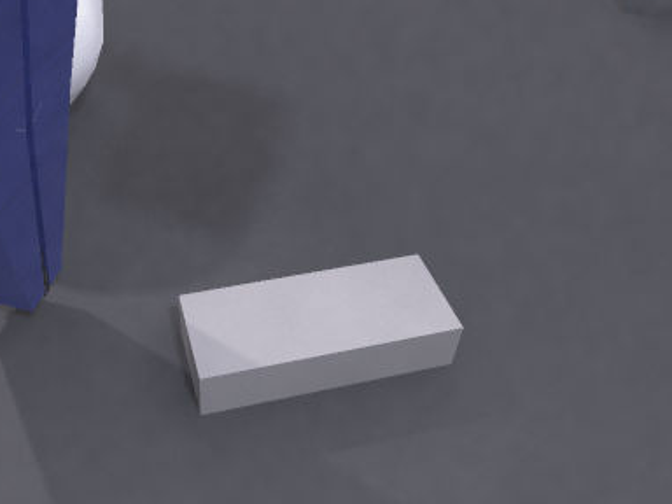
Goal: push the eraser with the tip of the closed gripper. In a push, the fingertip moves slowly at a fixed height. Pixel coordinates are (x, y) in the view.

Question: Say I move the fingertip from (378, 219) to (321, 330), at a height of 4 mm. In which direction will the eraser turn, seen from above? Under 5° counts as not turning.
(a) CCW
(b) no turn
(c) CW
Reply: c
